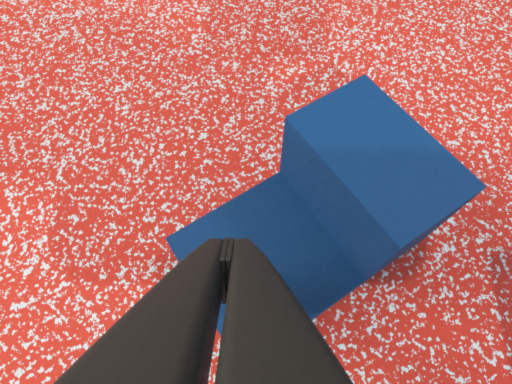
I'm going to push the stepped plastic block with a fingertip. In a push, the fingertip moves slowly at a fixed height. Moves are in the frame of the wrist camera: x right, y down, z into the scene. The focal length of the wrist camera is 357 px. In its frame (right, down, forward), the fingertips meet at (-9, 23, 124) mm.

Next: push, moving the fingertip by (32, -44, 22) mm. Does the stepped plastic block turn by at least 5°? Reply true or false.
true
